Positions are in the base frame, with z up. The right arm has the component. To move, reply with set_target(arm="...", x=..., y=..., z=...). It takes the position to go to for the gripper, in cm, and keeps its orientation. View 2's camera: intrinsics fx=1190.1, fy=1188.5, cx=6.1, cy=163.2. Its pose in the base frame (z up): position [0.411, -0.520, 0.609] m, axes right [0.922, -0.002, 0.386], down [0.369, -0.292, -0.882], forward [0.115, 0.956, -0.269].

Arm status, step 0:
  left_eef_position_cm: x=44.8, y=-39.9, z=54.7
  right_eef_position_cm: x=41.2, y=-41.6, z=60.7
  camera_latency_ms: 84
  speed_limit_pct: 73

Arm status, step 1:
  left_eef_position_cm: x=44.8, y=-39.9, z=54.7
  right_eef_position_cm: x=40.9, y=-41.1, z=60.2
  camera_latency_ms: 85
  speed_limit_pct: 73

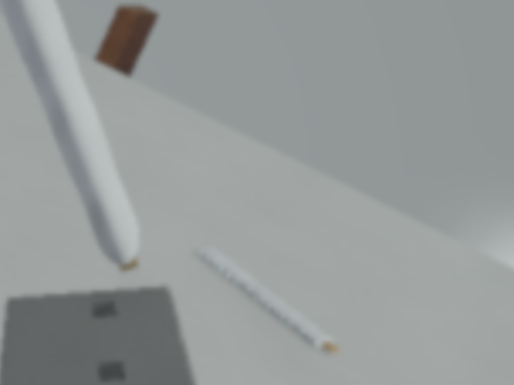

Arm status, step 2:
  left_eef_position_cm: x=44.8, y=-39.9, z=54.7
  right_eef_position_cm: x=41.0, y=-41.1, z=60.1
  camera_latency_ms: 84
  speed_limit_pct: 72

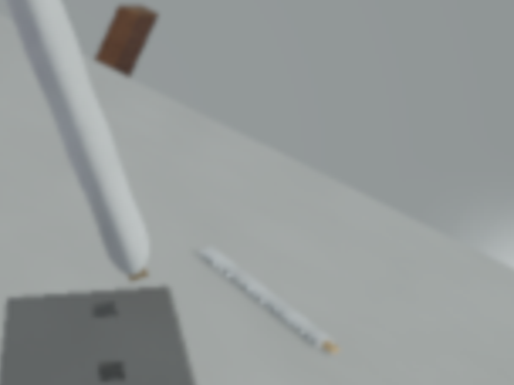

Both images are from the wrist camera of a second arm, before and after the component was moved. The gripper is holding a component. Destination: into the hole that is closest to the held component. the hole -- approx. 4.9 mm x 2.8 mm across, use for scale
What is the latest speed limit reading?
72%
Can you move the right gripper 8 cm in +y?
set_target(arm="right", x=41.0, y=-33.1, z=60.1)
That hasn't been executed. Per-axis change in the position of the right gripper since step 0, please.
x=-0.2, y=0.5, z=-0.6
